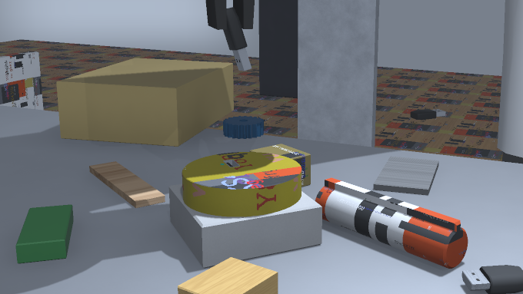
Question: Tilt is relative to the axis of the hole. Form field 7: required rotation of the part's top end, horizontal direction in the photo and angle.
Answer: Right, 17°
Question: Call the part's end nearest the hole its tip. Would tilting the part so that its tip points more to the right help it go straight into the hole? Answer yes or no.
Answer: no
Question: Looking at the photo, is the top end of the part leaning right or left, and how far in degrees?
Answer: Left, 17°
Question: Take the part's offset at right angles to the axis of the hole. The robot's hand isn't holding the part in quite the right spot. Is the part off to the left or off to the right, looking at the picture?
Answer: It's off to the right.
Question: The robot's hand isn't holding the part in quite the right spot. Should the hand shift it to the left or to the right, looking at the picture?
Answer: It should shift it to the left.
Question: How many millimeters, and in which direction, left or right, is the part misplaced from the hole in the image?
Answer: 8 mm, right
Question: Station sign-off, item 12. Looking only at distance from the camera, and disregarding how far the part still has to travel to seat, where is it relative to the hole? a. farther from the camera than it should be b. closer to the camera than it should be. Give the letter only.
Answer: a
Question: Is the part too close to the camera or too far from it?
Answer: Too far
